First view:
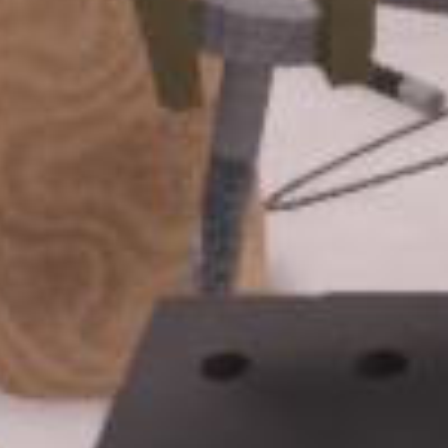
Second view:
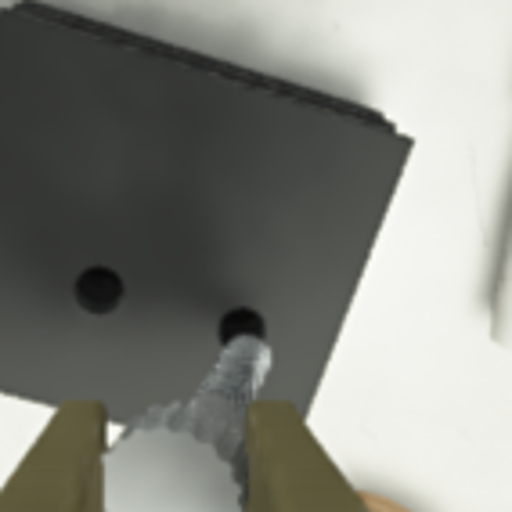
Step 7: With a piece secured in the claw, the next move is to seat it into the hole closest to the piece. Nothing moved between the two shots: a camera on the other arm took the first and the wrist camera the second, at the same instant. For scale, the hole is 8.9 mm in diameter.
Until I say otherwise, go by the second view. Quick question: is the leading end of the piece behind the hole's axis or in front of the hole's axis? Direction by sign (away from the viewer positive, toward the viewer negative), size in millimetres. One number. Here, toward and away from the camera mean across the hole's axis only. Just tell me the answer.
-1.0
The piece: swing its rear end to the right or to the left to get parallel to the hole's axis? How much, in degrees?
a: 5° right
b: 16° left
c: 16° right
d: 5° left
c
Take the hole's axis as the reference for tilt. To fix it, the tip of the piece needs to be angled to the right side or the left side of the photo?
It needs to be angled to the left side.
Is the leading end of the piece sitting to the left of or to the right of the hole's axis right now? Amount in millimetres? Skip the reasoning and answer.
0.2 mm right
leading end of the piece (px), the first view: [212, 288]
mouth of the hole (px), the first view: [224, 366]
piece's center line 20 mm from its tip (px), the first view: [230, 173]
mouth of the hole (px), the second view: [242, 330]
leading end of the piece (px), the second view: [247, 357]
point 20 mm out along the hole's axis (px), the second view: [249, 373]
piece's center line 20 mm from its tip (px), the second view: [219, 406]
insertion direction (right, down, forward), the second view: [0.00, -0.47, 0.88]
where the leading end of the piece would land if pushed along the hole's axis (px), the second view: [242, 325]
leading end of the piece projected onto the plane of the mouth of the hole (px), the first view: [225, 369]
